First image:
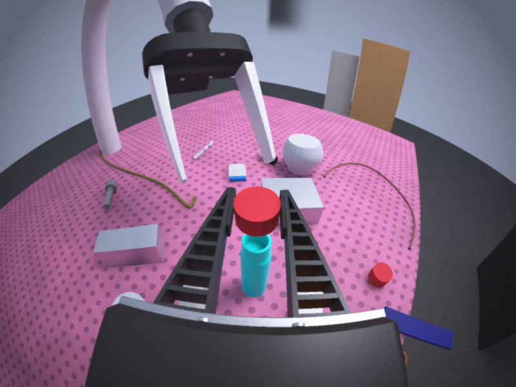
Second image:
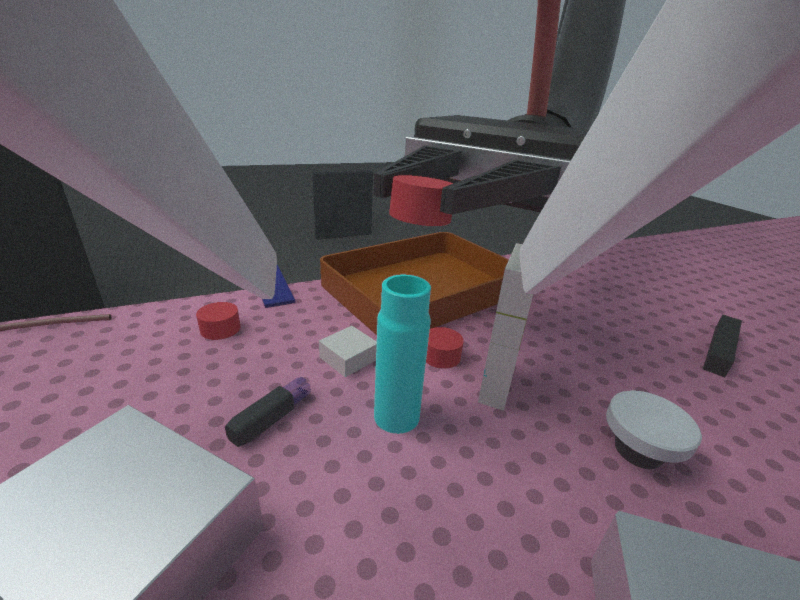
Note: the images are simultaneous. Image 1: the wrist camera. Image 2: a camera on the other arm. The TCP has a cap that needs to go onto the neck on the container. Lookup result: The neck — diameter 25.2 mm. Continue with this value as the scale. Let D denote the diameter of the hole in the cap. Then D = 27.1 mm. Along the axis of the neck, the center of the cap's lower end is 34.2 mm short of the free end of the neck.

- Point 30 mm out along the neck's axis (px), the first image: (257, 215)
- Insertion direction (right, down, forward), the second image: [-0.06, 0.87, 0.49]
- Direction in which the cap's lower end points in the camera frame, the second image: [-0.13, 0.90, 0.42]
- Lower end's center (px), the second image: (420, 217)
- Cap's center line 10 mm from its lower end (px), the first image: (257, 209)
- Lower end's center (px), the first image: (256, 218)
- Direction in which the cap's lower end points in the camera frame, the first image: [-0.01, 0.70, 0.72]
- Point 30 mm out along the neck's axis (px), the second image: (410, 228)
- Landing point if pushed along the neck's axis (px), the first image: (255, 247)
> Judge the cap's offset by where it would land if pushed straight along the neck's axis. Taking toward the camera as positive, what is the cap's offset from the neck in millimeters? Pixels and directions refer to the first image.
6.9 mm
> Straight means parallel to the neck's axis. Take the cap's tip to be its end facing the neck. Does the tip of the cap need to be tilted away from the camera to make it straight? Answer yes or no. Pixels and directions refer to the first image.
no
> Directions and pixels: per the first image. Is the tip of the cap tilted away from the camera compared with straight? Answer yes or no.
yes
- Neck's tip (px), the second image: (406, 284)
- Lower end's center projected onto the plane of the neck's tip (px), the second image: (414, 280)
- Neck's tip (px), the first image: (256, 240)
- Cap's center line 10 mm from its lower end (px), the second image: (423, 196)
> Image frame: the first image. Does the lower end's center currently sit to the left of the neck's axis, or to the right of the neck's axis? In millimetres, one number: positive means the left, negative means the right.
0.6
